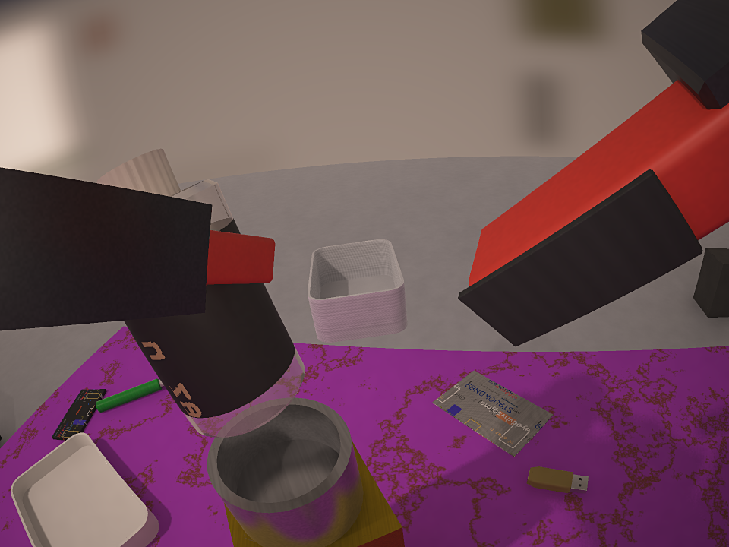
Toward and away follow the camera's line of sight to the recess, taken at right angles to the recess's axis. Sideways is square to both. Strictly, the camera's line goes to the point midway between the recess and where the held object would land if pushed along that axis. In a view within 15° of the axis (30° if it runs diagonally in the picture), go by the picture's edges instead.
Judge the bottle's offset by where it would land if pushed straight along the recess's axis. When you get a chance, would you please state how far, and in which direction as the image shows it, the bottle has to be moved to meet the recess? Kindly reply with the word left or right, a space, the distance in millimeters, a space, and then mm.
right 2 mm
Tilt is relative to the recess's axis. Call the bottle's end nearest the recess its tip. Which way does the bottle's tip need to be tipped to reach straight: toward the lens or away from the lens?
Away from the lens, by 10°.
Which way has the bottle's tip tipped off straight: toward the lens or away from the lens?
Toward the lens, by 10°.
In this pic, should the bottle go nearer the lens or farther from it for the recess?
Nearer
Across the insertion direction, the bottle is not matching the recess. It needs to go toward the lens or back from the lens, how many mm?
Toward the lens, 2 mm.
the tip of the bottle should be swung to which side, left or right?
left
